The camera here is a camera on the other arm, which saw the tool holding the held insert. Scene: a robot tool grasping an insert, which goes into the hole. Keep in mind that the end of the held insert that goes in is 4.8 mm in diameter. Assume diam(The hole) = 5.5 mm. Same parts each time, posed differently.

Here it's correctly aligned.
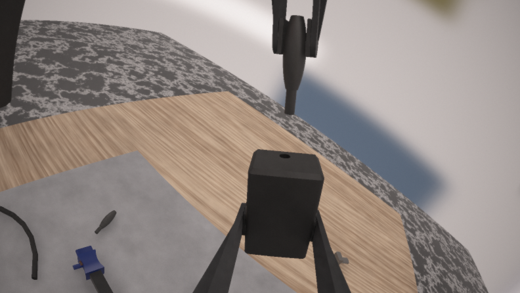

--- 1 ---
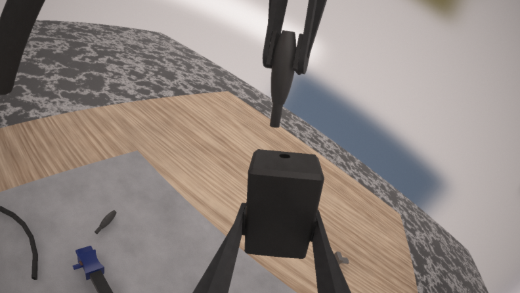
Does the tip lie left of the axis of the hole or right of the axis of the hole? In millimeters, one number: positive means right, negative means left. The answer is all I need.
-6.4

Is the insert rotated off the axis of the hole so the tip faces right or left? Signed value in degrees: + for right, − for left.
-4

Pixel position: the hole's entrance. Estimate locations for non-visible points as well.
(284,155)

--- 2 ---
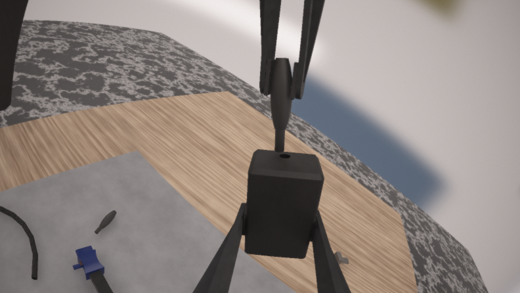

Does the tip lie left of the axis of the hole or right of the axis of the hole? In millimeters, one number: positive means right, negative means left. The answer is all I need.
-3.0

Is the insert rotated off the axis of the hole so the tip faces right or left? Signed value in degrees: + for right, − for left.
3

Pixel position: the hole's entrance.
(284,155)
